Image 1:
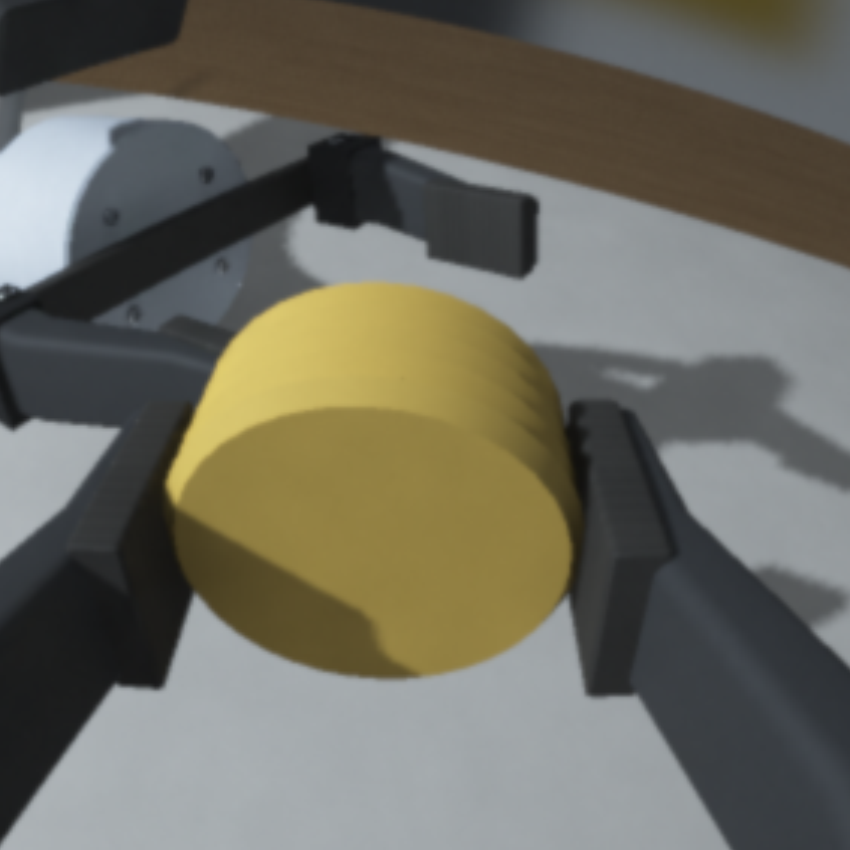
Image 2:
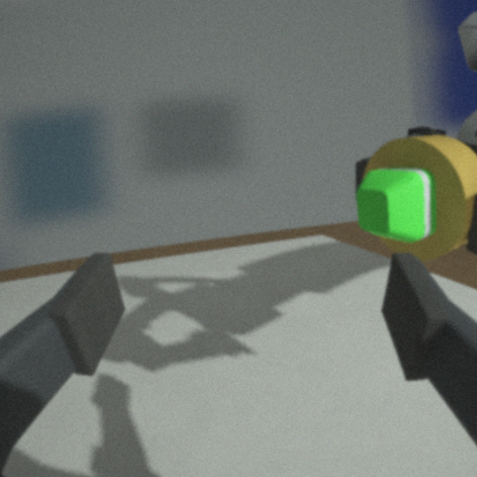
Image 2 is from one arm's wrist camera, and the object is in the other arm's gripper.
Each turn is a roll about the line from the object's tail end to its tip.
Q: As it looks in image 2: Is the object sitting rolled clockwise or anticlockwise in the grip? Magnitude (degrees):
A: 11° anticlockwise

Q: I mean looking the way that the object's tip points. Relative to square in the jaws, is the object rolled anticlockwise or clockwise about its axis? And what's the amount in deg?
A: 11° clockwise

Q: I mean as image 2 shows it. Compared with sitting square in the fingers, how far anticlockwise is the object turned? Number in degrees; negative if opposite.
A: 11

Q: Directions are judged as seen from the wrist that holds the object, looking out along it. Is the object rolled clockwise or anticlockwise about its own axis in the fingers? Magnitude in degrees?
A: 11° clockwise
